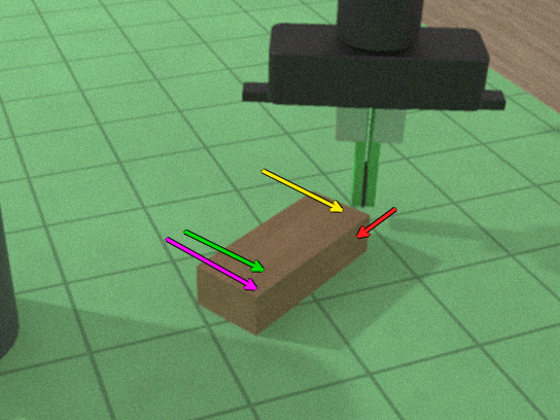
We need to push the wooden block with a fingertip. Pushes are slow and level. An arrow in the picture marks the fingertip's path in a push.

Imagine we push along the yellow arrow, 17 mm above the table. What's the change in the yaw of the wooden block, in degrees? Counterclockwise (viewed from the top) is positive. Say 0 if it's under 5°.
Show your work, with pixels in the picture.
The push goes from (263, 171) to (340, 209).
In the picture, it goes mostly right.
The center of mass is at (286, 258). Projected to the push's height, it's at (286, 248).
The push's line passes above the center of mass.
Pushing right, above the center of mass, turns it clockwise.
Answer: -18
